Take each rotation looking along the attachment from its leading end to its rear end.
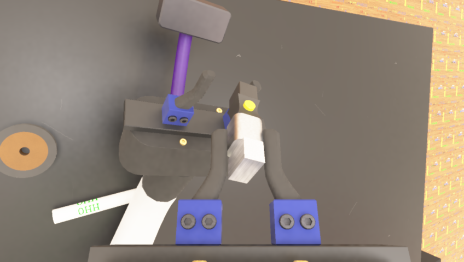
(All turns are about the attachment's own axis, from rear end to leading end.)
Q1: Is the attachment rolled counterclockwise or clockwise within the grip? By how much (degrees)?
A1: 23° counterclockwise
